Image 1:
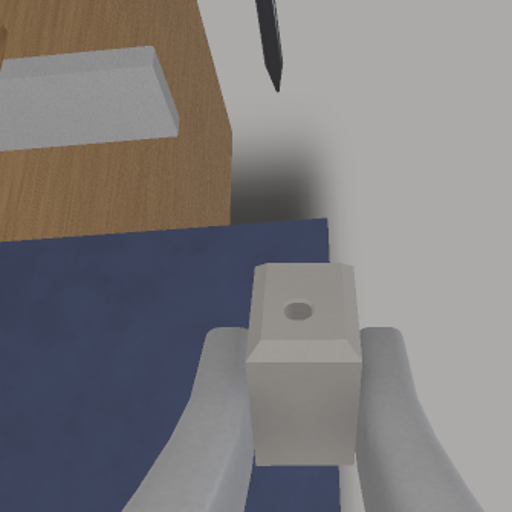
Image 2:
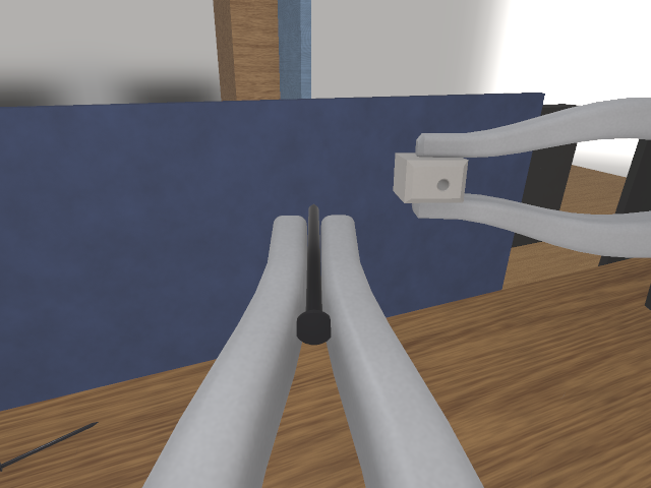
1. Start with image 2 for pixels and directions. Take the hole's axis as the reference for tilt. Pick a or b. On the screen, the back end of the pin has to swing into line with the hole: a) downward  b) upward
b

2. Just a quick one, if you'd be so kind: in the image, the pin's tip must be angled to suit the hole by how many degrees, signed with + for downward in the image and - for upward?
+6°

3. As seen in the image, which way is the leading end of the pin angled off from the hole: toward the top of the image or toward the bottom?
top

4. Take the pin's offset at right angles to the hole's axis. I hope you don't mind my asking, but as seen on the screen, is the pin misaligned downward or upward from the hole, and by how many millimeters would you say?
Downward, 4.3 mm

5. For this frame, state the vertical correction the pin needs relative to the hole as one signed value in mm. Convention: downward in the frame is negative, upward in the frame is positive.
+4.3 mm

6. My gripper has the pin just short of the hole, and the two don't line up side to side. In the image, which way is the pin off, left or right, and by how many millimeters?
Left, 46.3 mm
